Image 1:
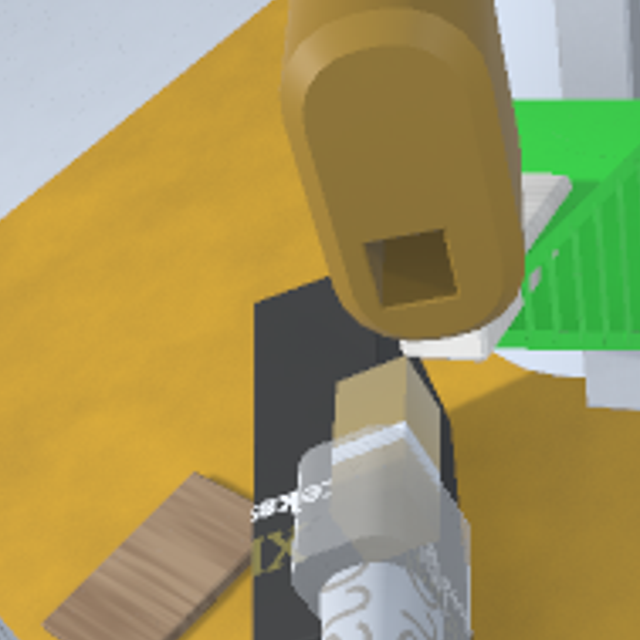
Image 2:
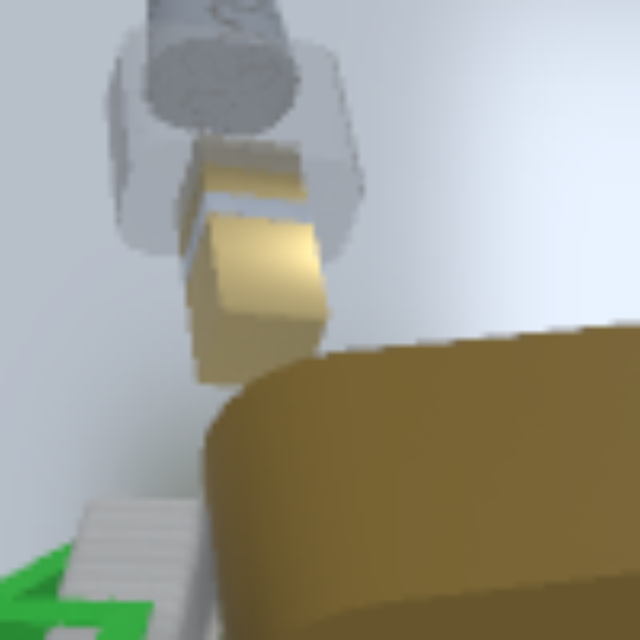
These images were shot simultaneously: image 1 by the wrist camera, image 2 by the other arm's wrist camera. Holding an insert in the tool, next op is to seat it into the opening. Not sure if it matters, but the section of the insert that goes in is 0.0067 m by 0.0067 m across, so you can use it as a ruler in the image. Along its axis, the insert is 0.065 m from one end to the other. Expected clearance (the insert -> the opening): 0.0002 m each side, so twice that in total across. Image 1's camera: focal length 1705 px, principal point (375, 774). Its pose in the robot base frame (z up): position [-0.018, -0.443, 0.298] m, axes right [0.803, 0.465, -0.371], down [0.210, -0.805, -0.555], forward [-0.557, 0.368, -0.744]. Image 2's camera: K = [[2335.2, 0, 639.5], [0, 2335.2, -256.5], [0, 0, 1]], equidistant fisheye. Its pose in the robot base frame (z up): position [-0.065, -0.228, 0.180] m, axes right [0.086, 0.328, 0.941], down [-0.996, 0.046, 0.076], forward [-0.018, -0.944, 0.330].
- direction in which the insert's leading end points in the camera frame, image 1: [0.03, -0.80, 0.60]
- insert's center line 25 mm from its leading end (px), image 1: (382, 607)
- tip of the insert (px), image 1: (389, 394)
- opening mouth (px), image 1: (411, 270)
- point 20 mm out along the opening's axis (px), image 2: (317, 208)
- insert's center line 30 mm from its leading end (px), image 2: (216, 44)

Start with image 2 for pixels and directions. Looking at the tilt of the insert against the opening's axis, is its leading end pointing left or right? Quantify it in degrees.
0 degrees
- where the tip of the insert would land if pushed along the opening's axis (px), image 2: (284, 483)

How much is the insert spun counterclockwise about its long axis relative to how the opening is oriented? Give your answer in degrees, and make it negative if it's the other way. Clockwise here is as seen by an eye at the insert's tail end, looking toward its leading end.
14

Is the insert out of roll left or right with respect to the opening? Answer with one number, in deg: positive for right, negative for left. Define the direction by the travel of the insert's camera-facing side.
14
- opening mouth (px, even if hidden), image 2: (364, 444)
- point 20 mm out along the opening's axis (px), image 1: (407, 424)
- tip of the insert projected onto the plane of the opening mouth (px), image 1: (391, 317)

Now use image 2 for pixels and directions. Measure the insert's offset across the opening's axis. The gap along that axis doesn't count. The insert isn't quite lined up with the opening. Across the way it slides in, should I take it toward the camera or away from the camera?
toward

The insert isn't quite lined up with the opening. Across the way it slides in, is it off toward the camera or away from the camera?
away
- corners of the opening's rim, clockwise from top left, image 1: (363, 244), (442, 230), (458, 296), (381, 309)
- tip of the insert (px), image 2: (263, 353)
